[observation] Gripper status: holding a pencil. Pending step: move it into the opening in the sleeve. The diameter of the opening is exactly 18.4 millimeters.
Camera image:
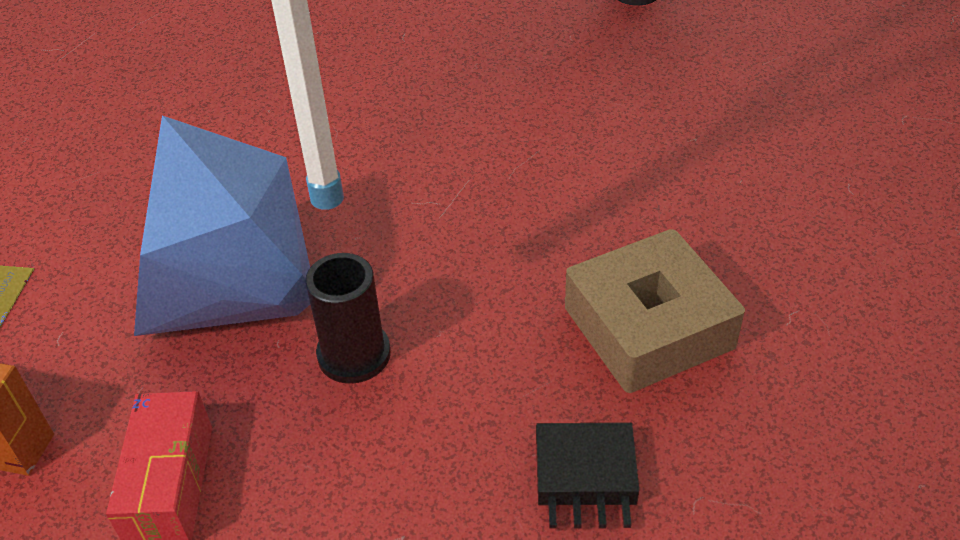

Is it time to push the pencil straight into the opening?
Yes. It's lined up and straight, so slide it straight in.
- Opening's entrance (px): [339, 276]
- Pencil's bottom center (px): [327, 200]
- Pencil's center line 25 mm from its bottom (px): [316, 140]
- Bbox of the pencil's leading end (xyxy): [314, 191, 341, 209]
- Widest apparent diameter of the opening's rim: 53 px
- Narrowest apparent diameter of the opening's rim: 38 px
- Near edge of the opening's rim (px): [342, 295]
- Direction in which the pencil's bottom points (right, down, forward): [0.03, 0.69, 0.73]
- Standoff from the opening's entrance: 36.2 mm
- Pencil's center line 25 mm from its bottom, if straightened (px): [316, 140]
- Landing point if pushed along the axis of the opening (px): [342, 276]
